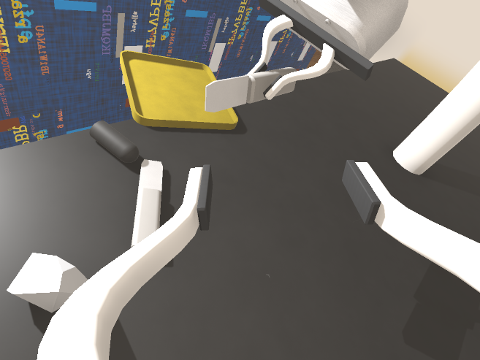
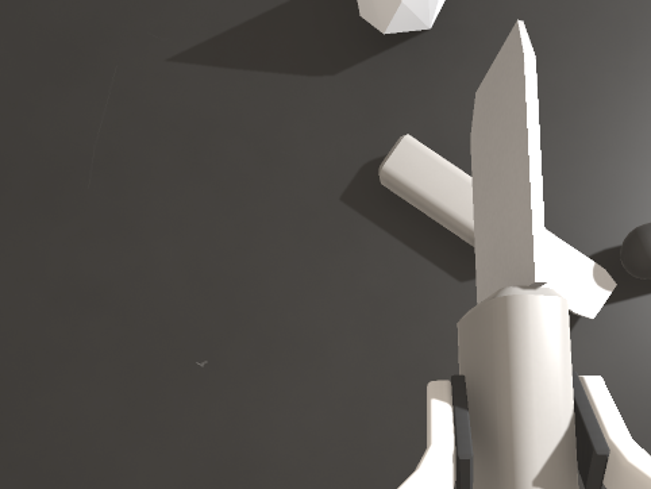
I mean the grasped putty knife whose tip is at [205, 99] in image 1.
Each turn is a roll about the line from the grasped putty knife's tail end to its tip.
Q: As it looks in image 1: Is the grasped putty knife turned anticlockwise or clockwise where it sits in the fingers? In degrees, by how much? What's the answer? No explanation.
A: 19 degrees anticlockwise
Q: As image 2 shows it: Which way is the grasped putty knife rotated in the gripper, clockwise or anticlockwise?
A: Clockwise
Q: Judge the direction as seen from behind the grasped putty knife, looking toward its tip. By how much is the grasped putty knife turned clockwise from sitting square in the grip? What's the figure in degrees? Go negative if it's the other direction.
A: 19
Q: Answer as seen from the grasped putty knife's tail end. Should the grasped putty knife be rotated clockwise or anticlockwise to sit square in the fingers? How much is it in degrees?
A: 19 degrees anticlockwise
